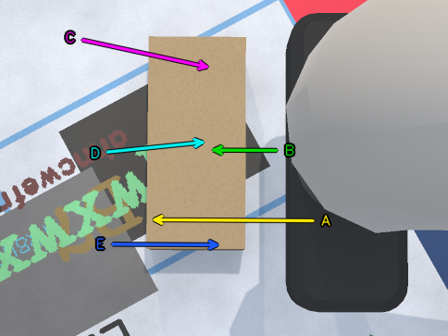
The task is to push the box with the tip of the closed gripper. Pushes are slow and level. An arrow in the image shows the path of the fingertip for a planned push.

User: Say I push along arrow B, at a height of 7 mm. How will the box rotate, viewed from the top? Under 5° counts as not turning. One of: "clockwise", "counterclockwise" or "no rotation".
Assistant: no rotation
